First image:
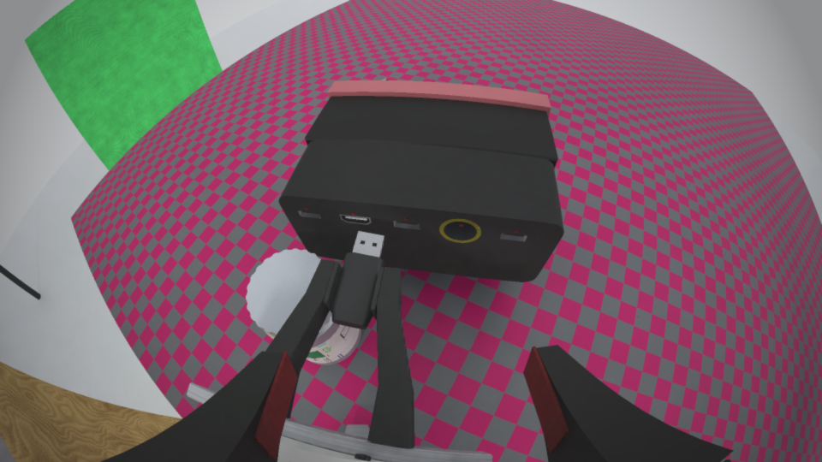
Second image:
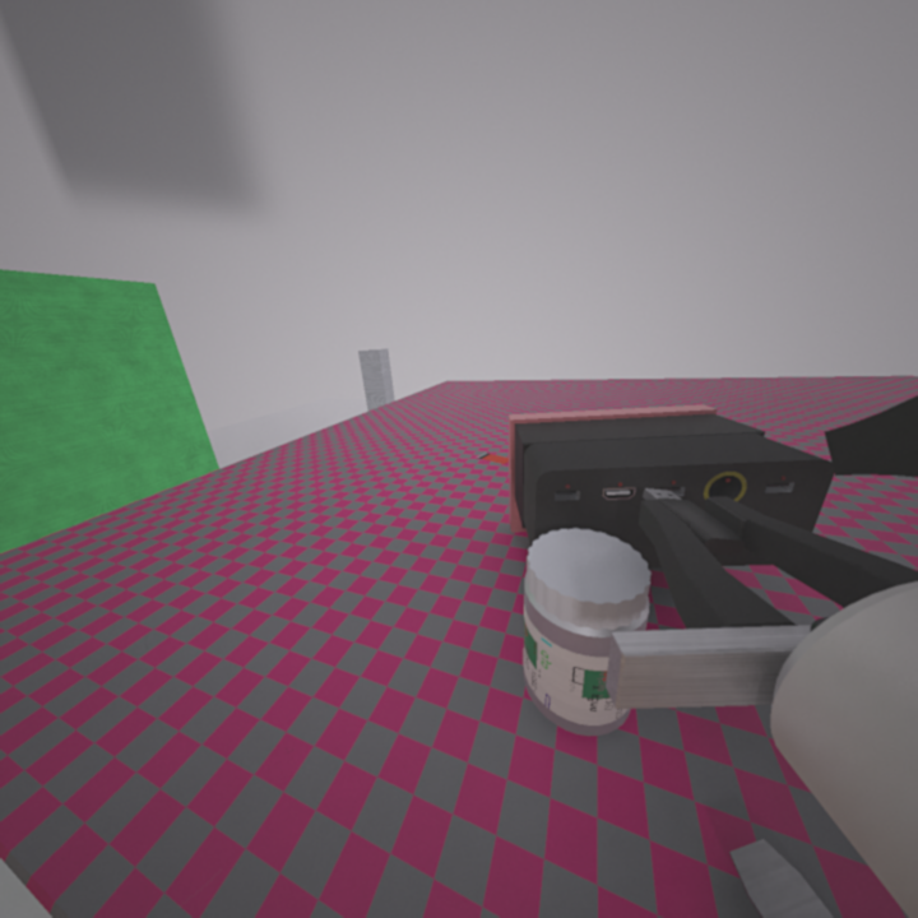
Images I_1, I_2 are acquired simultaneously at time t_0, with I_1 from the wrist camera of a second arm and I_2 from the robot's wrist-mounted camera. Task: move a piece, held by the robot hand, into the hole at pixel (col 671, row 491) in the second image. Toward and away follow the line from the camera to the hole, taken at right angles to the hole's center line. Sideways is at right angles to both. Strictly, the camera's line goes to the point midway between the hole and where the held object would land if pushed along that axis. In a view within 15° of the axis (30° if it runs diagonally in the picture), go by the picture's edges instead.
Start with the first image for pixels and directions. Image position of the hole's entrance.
(406, 225)
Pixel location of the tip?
(371, 235)
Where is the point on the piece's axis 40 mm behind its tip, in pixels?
(350, 319)
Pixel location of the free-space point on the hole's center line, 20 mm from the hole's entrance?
(398, 262)
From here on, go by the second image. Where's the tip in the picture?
(656, 493)
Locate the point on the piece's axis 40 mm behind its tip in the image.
(719, 542)
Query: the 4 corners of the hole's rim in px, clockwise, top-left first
(659, 487), (685, 486), (683, 495), (657, 496)
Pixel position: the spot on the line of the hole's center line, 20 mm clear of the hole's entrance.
(696, 512)
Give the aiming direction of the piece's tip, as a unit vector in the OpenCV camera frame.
[0.02, -0.32, 0.95]
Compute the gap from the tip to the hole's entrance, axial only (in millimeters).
11.3 mm
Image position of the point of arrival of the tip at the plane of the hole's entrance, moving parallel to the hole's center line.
(644, 483)
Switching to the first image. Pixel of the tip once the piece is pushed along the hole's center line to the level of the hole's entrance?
(377, 215)
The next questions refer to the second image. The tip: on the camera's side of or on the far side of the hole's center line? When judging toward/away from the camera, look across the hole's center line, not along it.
Camera's side
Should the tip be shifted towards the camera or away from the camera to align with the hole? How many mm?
Away, 13.8 mm
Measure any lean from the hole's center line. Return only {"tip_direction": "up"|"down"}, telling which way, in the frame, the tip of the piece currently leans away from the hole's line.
{"tip_direction": "down"}
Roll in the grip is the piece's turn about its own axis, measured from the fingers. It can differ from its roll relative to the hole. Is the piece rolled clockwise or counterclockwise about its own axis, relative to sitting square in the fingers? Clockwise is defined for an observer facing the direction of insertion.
Clockwise
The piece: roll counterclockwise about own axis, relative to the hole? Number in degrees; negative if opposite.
-9
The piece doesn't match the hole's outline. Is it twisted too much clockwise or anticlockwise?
clockwise
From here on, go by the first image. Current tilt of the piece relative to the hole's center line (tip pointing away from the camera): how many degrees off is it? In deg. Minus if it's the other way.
2
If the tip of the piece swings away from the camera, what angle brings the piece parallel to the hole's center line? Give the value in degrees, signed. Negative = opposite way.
-2
